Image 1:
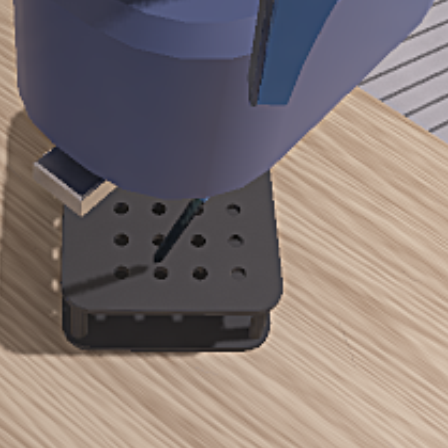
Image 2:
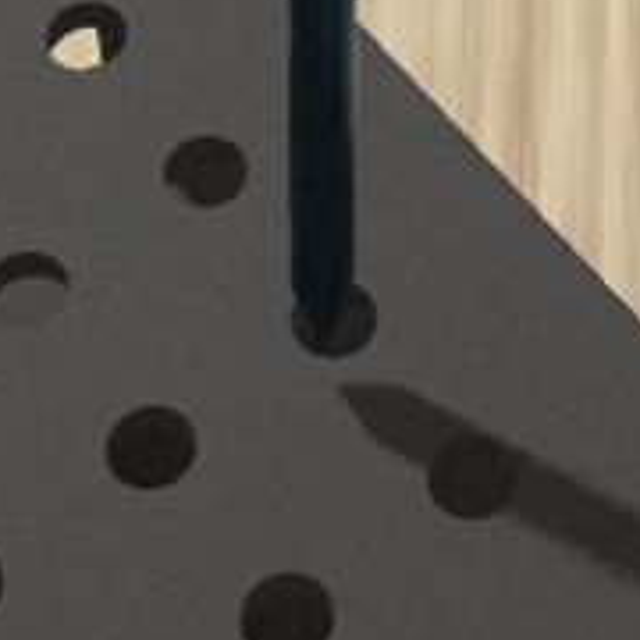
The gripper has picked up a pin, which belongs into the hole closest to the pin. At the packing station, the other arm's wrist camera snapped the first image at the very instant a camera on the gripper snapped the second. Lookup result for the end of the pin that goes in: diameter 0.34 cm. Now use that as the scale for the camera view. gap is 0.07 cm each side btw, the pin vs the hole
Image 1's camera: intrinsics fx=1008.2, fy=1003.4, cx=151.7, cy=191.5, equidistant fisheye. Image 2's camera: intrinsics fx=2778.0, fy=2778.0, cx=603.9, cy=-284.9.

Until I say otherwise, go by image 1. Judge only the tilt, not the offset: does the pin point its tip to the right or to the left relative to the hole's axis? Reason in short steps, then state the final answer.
Tip at (154, 262)
30 mm back along its center line: (182, 223)
If it were straight, that would be at (161, 205)
The difference has a component of 22.7 px to the right
At about 3.63 px/mm, that's 22.7 / 3.63 = 6.3 mm
Its rear end leans asin(6.3 / 30) = 12° that way, so its tip points to the left
So: Left
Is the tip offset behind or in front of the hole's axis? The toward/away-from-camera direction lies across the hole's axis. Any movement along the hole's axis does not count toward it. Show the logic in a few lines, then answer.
Image 1: tip at (154, 262), hole at (160, 273)
Image 2: tip at (321, 349), hole at (334, 318)
Let g be the gap along the axis, d the offset away from image 1's camera, and s the offset to the right in image 1
s ≈ -2.3 mm
In image 1 it looks 2.8 mm out along the axis: 0.52 g + 0.85 d + 0.01 s = 2.8
In image 2 it looks -1.5 mm out along the axis: 0.49 g - 0.4 d + 0.78 s = -1.5
Solving: g = 2.2 mm, d = 2.0 mm
So: Behind
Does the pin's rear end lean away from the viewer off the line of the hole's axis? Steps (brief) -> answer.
Tip at (154, 262)
30 mm back along its center line: (182, 223)
If it were straight, that would be at (161, 205)
The difference has a component of 13.1 px toward the viewer
At about 2.96 px/mm, that's 13.1 / 2.96 = 4.4 mm
Its rear end leans asin(4.4 / 30) = 8° that way, so its tip points away from the viewer
So: No
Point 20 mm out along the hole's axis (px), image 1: (165, 236)
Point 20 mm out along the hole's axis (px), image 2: (325, 114)
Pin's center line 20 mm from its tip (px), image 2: (322, 60)
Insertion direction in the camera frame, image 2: [-0.05, 0.66, 0.75]
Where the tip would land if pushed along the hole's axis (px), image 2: (322, 368)
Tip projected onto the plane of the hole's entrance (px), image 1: (154, 266)
